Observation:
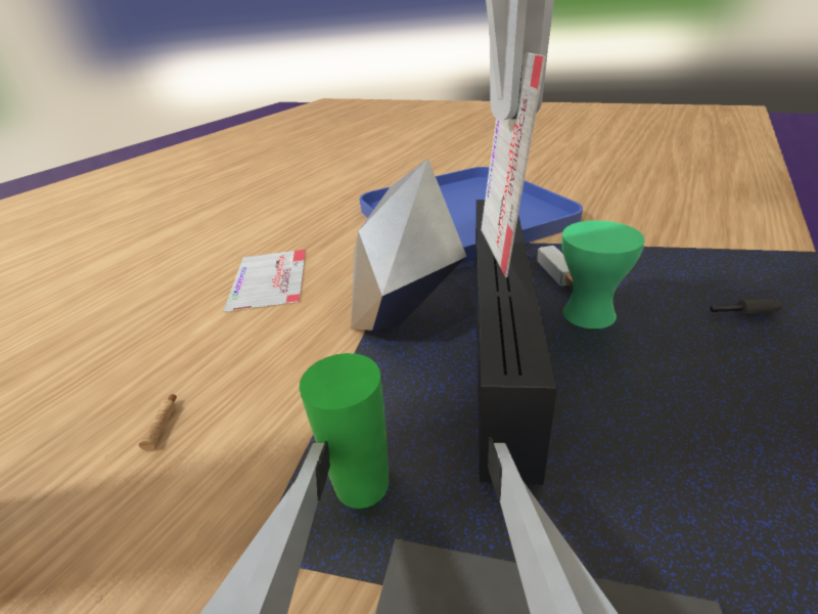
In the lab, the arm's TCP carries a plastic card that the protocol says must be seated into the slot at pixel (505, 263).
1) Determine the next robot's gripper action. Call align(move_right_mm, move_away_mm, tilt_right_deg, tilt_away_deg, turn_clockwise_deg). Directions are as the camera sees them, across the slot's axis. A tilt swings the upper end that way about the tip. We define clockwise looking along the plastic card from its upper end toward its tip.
align(6.7, 10.7, -6, -3, 10)
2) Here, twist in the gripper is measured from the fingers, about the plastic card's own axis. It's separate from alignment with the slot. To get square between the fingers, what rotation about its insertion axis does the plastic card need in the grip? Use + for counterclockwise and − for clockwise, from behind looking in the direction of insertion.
27.9°
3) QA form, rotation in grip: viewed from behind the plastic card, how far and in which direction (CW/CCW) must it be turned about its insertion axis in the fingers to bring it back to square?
27.9° CCW
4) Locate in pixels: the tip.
[492, 251]
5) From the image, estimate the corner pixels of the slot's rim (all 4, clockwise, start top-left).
[501, 242], [503, 241], [510, 290], [507, 290]
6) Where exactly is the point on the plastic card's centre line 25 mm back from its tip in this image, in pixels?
[500, 202]
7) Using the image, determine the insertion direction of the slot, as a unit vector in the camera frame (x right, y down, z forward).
[0.08, 0.83, 0.55]
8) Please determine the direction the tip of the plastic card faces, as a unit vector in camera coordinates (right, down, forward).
[-0.04, 0.85, 0.53]
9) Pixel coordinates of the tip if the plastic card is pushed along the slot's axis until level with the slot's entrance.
[492, 273]
